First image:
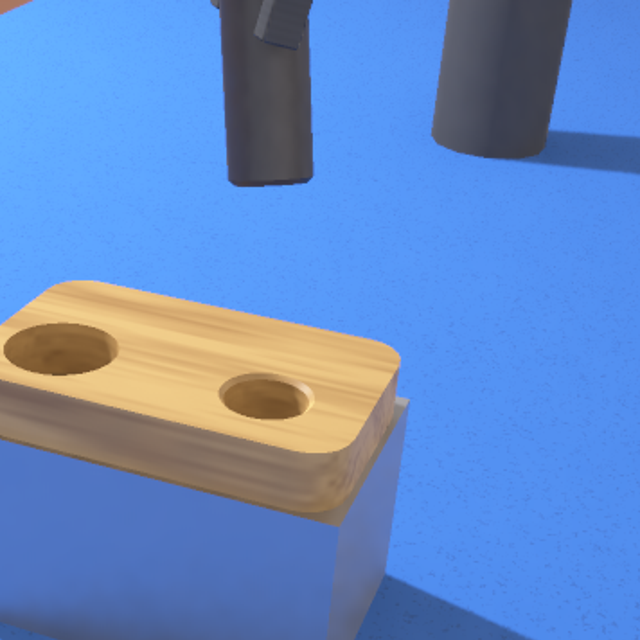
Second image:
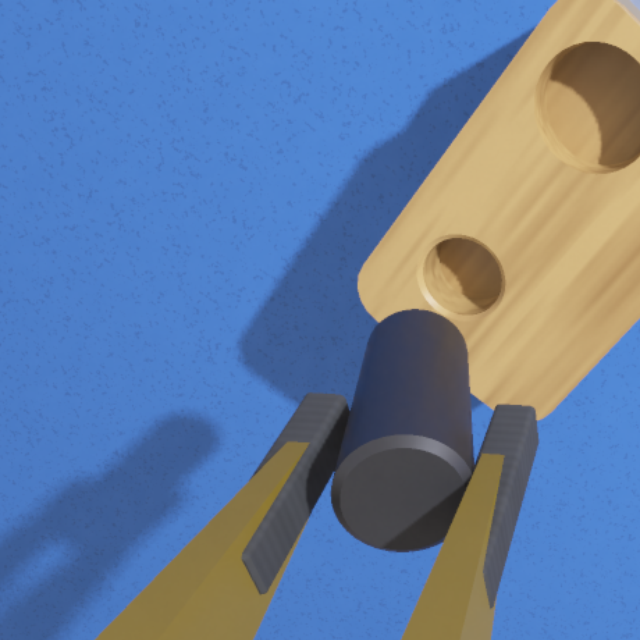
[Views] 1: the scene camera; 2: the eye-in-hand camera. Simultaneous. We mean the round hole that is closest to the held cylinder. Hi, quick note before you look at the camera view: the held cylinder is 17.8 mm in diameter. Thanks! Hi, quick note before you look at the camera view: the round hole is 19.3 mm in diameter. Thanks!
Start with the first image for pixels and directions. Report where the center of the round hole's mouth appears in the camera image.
(266, 395)
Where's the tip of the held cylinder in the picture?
(270, 184)
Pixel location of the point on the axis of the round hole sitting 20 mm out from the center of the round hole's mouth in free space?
(272, 314)
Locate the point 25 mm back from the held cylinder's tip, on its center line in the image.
(265, 58)
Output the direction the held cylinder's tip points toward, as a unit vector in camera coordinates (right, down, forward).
[0.05, 0.97, 0.25]
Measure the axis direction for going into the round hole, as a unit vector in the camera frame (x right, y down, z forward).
[-0.05, 0.86, 0.51]
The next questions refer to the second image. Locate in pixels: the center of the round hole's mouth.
(461, 278)
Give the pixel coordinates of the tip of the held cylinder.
(418, 352)
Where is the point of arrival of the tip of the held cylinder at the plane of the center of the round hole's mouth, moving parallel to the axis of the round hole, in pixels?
(485, 279)
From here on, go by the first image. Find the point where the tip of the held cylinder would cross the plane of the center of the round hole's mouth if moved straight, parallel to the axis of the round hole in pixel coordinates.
(257, 383)
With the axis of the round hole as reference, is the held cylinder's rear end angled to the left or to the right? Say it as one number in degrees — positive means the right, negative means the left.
-6
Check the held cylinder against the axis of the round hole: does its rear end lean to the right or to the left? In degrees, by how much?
Left, 6 degrees
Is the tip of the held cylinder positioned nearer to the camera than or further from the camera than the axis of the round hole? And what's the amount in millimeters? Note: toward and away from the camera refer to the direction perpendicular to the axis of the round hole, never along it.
Further, 5.5 mm
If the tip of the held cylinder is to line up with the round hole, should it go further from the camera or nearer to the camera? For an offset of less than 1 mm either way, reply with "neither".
Nearer
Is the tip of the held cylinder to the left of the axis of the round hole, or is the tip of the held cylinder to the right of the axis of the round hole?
Left
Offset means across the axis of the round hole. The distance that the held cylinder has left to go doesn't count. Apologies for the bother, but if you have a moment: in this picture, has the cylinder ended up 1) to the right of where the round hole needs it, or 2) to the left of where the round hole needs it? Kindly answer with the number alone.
2
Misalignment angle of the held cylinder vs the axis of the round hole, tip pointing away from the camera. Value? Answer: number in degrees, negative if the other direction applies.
-16
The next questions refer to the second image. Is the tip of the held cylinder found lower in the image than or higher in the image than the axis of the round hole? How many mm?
Lower, 0.1 mm
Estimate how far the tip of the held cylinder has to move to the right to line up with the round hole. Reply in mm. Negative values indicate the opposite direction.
-5.9
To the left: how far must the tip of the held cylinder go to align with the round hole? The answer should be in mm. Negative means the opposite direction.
5.9
